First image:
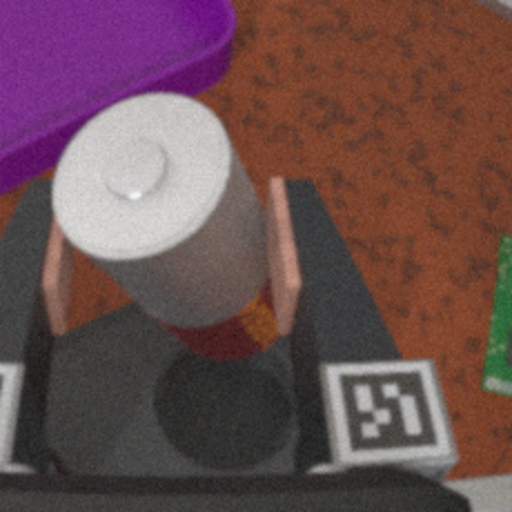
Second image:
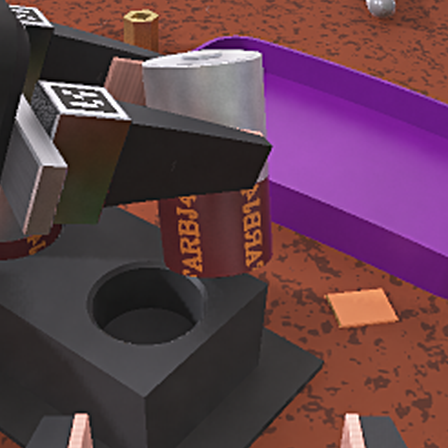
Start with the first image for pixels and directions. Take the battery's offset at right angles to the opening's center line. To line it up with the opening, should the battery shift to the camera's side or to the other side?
the camera's side
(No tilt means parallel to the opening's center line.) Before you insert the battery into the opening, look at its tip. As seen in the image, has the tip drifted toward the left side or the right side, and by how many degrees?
The right side, 19.3 degrees
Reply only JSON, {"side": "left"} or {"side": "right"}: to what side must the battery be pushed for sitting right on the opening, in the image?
{"side": "right"}
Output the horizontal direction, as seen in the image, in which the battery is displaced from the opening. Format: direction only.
left
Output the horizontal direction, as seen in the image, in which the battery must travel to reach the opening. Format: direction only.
right
